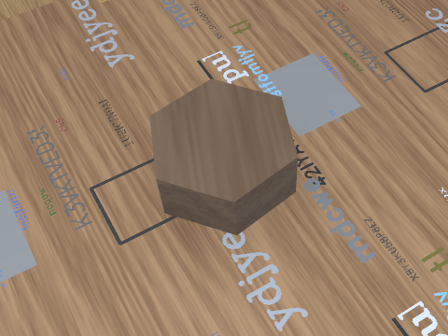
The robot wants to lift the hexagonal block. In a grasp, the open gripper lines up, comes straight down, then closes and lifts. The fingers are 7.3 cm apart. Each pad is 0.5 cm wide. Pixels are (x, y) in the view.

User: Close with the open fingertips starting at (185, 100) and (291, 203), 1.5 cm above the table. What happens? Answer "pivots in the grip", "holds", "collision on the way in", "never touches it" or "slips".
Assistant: holds
